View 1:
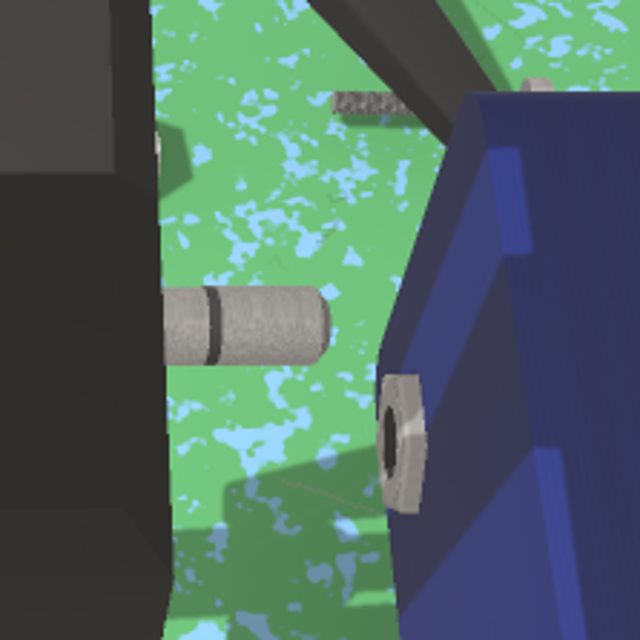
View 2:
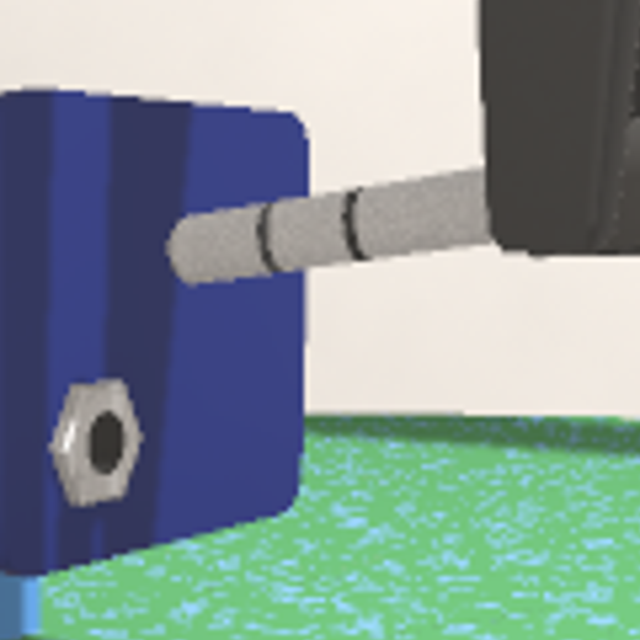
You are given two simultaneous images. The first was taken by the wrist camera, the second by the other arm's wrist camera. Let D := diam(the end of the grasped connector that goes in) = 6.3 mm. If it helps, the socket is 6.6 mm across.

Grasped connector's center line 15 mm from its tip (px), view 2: (340, 227)
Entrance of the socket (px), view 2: (106, 443)
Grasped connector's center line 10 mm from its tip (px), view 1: (201, 326)

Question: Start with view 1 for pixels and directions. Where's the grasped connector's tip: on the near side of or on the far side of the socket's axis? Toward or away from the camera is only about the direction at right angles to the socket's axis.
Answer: Near side

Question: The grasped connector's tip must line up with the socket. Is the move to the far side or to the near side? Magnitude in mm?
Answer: 16 mm to the far side
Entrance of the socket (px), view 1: (389, 442)
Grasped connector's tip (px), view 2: (179, 252)
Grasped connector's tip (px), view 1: (323, 325)
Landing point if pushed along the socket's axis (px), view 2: (102, 255)
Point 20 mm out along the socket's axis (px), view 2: (295, 456)

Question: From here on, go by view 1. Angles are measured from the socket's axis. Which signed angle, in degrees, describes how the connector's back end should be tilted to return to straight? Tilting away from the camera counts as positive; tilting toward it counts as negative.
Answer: +7°

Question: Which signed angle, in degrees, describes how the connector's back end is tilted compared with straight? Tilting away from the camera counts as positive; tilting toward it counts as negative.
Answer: -7°
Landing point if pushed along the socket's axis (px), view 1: (429, 325)
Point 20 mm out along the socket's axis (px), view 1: (164, 442)

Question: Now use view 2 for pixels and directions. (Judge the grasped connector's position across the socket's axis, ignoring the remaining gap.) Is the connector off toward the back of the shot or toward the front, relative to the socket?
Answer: Toward the front

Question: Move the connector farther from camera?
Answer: Yes
